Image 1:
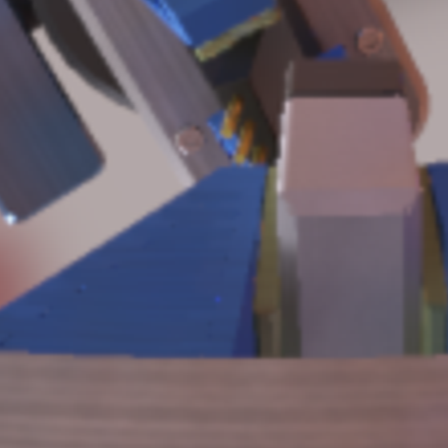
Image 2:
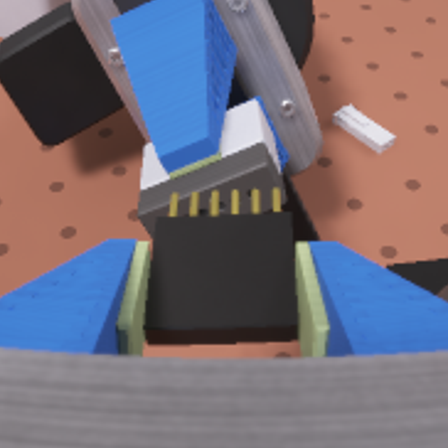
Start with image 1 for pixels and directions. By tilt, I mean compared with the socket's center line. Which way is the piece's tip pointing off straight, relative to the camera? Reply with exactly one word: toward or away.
away
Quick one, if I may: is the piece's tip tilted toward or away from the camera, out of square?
Away
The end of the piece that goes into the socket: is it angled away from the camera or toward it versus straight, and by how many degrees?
Away from the camera, 7°
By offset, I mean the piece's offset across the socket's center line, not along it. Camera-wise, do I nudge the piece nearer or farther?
nearer
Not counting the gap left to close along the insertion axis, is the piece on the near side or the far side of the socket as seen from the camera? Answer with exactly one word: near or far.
far
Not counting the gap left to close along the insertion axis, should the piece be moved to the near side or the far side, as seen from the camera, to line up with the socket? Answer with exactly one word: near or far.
near
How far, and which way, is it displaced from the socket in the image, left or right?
9.3 mm left
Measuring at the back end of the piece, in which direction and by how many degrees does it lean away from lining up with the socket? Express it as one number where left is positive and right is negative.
-5°
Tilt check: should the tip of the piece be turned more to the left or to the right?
right
